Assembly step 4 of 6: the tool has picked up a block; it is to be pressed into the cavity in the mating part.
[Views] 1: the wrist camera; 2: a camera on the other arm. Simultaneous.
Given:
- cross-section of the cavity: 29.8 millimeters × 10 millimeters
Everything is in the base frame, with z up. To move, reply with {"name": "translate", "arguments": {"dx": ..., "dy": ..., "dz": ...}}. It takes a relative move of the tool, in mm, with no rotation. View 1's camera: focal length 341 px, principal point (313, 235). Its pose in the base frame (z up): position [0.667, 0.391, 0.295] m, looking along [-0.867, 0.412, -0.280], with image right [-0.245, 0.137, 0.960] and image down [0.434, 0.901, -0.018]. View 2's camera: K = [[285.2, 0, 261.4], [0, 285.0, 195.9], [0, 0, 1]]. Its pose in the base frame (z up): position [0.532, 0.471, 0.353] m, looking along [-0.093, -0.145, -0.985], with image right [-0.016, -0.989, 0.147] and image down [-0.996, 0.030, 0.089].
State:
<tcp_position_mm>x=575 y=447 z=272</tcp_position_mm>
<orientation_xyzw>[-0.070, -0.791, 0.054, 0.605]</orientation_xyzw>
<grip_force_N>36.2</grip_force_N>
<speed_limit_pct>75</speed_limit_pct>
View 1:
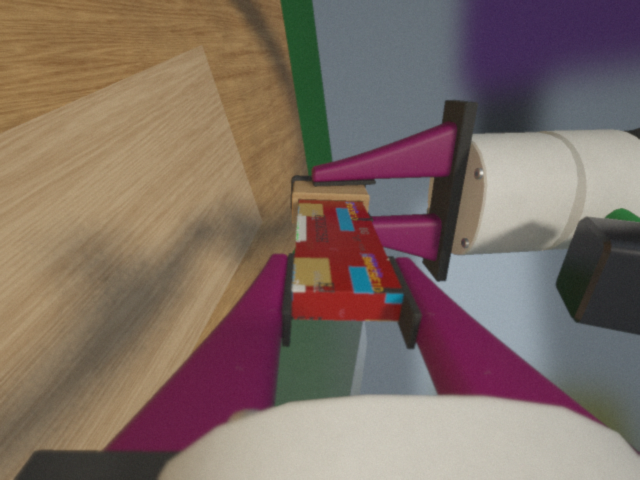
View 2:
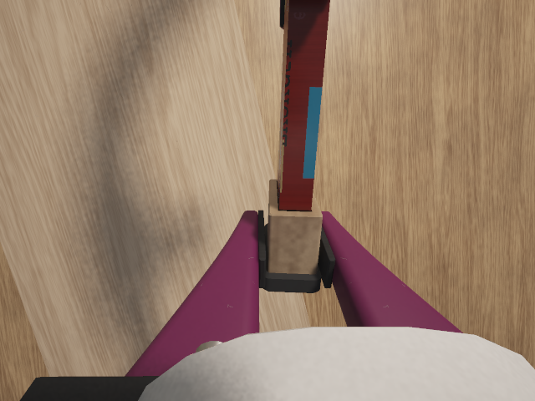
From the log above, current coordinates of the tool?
x=575 y=447 z=272
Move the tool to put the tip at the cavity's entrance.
{"name": "translate", "arguments": {"dx": 0, "dy": 0, "dz": 0}}
